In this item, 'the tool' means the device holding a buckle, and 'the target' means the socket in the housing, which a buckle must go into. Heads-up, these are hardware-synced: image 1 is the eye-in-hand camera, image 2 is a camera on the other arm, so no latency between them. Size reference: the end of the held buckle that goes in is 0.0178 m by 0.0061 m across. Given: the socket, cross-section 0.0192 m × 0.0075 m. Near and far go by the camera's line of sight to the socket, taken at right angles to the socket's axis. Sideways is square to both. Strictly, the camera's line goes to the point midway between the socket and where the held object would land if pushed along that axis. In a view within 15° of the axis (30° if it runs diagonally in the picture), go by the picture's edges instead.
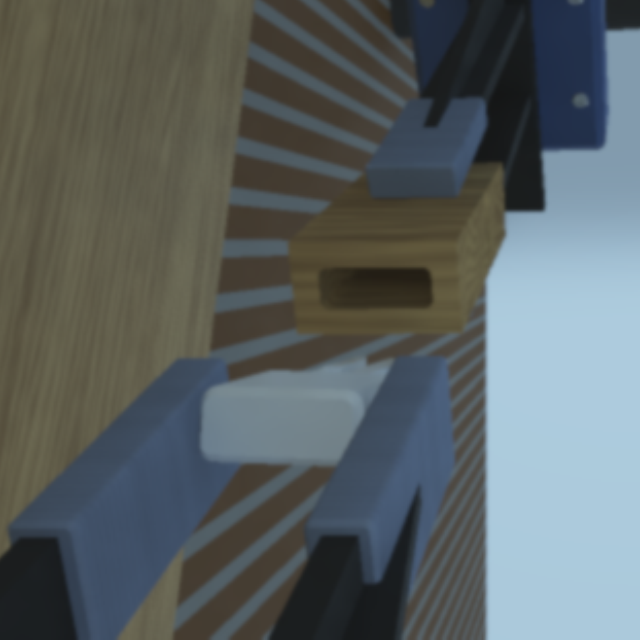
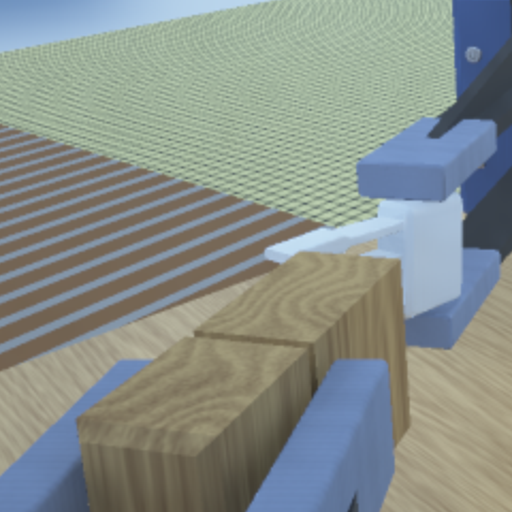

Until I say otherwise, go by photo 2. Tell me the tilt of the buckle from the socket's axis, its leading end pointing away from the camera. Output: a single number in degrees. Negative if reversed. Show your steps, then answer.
Leading end at (278, 299)
30 mm back along its center line: (410, 254)
If it were straight, that would be at (362, 231)
The difference has a component of 25.7 px nearer to the camera
At about 4.57 px/mm, that's 25.7 / 4.57 = 5.6 mm
Its back end leans asin(5.6 / 30) = 11° that way, so its leading end points further from the camera
Final answer: 11
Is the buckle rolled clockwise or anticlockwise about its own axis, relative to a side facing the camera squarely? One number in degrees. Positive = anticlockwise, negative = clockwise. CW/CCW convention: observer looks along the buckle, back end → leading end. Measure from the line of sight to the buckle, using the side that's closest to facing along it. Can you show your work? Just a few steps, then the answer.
Across its leading end, its midline runs from (277, 251) to (278, 346)
Square to the camera, that would run from (263, 251) to (292, 347)
So it's rolled about 25° anticlockwise
Final answer: 25
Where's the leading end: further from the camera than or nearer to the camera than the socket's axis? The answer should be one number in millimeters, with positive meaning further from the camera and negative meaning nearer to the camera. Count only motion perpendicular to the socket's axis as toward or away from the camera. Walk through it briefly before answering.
Photo 2: leading end at (278, 299), socket at (355, 339)
Photo 1: leading end at (400, 376), socket at (375, 288)
Let g be the gap along the axis, d the offset away from photo 2's camera, and s the offset downward in photo 2
s ≈ -13.0 mm
In photo 2 it looks -3.6 mm out along the axis: 0.62 g - 0.78 d - 0.05 s = -3.6
In photo 1 it looks 9.5 mm out along the axis: 0.49 g + 0.87 d - 0.09 s = 9.5
Solving: g = 3.0 mm, d = 7.9 mm
Final answer: 7.9
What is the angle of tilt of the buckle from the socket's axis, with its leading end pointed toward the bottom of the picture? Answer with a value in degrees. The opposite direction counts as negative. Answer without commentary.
-19
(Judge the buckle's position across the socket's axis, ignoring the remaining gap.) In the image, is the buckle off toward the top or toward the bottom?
Top
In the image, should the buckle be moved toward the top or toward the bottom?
Bottom
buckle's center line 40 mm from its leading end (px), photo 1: (277, 426)
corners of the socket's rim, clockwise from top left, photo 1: (317, 268), (430, 266), (433, 308), (321, 309)
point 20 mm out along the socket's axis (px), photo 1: (334, 345)
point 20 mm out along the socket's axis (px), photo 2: (407, 285)
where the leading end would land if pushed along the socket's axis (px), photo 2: (267, 307)
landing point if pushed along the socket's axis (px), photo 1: (405, 367)
